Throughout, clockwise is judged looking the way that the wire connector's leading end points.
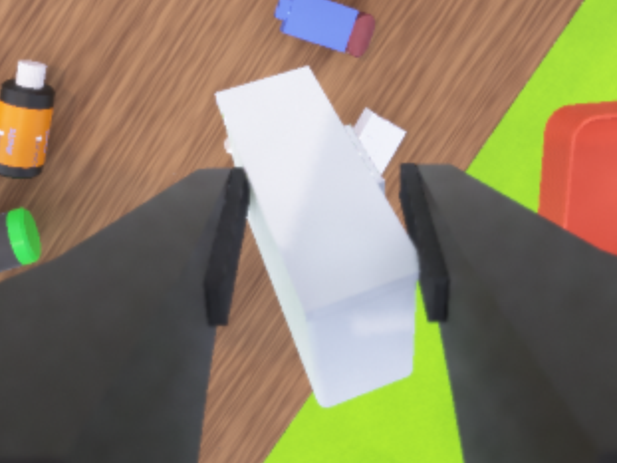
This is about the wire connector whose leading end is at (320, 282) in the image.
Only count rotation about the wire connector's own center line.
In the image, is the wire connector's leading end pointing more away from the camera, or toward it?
Away
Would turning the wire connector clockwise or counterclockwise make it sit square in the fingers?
Clockwise
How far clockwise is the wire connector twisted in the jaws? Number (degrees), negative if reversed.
-20
